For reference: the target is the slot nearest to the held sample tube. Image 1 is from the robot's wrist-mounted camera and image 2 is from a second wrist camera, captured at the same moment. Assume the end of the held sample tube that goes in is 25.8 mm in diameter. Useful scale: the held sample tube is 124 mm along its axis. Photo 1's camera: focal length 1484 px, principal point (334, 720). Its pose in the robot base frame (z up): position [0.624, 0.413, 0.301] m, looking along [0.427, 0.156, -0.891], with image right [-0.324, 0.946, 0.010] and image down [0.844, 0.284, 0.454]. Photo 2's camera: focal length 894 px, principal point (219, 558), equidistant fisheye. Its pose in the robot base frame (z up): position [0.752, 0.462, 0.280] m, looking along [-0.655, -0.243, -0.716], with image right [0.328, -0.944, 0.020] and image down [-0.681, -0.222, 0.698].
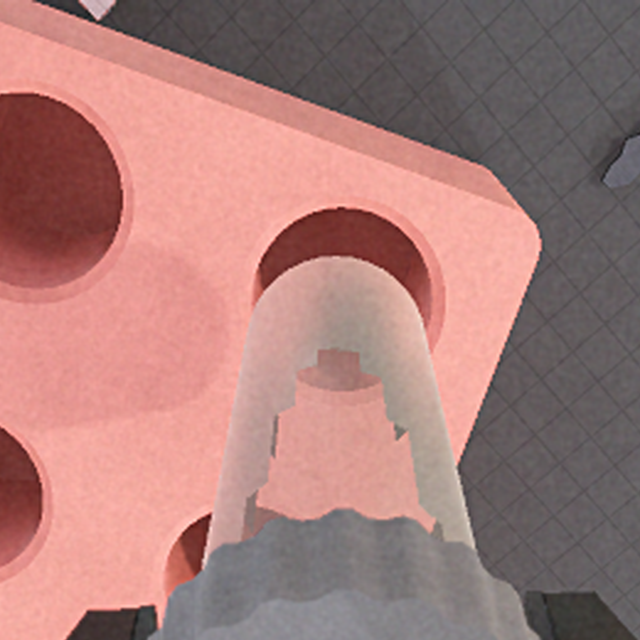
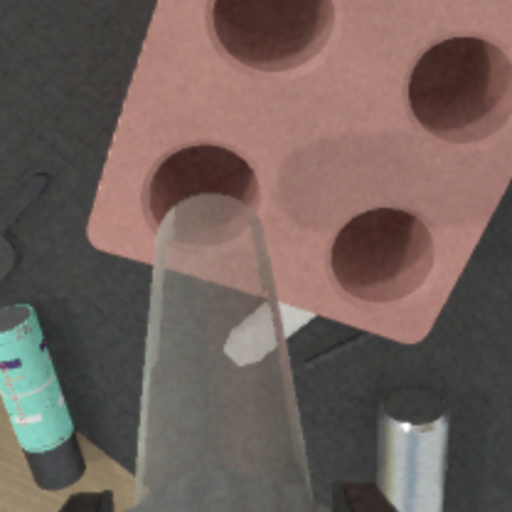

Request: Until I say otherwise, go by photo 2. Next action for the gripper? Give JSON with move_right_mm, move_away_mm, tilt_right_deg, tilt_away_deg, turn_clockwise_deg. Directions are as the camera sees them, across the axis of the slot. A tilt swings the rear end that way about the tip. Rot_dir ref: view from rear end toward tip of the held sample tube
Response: {"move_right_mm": -1.4, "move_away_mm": 0.1, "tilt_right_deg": 0, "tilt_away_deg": 2, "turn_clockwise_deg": 0}
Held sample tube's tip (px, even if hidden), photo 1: (335, 347)
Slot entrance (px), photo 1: (342, 304)
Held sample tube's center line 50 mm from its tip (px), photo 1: (338, 460)
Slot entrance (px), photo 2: (204, 199)
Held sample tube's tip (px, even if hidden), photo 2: (211, 243)
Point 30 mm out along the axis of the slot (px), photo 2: (205, 245)
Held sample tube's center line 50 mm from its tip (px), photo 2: (216, 347)
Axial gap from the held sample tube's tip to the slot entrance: 29 mm
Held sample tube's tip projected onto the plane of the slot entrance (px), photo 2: (209, 199)
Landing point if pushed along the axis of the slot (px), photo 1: (333, 305)
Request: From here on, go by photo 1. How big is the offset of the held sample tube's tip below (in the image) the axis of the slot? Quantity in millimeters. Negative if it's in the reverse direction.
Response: 0
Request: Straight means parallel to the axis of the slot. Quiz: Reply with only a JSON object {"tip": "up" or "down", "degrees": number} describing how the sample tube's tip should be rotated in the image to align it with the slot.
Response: {"tip": "down", "degrees": 2}
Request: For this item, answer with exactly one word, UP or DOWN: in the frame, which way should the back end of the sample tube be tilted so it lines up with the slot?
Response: UP
